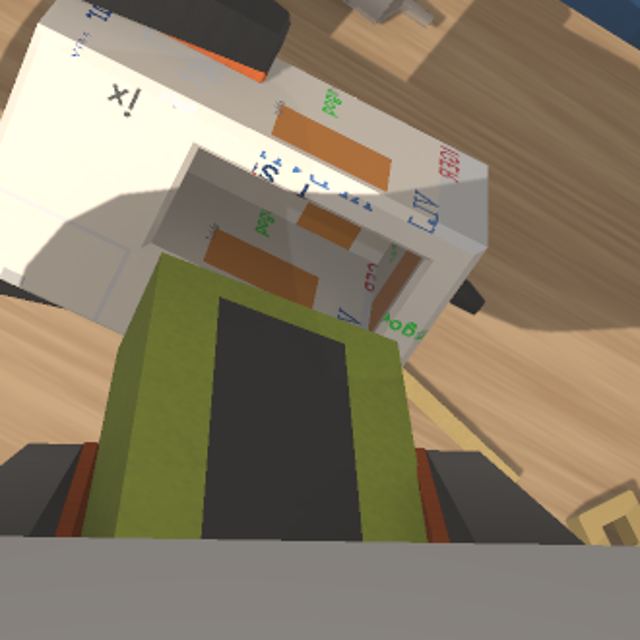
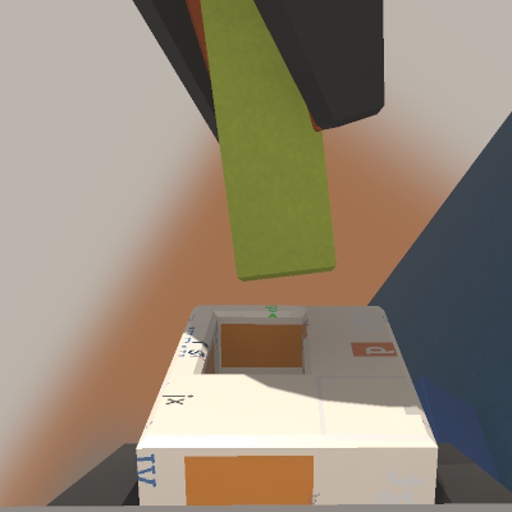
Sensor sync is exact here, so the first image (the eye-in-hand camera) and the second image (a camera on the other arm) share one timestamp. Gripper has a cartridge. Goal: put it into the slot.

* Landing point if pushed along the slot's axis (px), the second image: (285, 337)
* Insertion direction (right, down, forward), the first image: [0.13, -0.55, 0.82]

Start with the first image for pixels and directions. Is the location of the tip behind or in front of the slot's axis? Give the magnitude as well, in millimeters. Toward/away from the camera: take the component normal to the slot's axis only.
4.2 mm behind

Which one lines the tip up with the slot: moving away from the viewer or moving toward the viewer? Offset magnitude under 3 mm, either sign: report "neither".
Toward

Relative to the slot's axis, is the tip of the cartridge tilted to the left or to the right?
Left

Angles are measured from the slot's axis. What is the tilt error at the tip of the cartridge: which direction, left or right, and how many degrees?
Left, 7.4°
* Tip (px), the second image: (285, 264)
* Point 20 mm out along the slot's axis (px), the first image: (255, 366)

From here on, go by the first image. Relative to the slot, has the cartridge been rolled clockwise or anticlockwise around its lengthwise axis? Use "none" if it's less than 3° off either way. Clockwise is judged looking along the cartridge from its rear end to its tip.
none

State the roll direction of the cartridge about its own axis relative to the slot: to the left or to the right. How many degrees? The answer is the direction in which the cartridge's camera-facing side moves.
1.8° left
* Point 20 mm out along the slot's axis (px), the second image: (255, 200)
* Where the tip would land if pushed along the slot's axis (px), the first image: (273, 284)
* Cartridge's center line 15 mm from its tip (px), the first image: (255, 430)

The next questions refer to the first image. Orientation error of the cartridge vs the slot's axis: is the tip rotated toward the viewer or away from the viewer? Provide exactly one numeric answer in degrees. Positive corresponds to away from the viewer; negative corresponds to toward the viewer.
5.5

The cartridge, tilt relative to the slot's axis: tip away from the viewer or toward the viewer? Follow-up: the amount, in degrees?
5.5° away

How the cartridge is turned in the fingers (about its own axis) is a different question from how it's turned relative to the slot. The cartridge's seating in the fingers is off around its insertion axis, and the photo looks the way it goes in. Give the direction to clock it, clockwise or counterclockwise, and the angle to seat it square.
counterclockwise, 22.4°
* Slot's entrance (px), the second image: (256, 339)
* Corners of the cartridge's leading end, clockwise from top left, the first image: (166, 256), (388, 340), (341, 421), (126, 344)
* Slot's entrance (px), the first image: (284, 254)
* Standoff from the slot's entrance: 10.9 mm
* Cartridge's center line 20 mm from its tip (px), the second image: (268, 119)
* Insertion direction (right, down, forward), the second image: [-0.02, 0.95, 0.30]
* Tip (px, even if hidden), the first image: (257, 342)

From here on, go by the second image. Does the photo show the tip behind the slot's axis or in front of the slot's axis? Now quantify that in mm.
0.5 mm behind

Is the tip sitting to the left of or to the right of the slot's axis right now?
Right

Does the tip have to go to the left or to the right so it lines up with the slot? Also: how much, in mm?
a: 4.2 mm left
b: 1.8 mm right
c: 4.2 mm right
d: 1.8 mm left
a
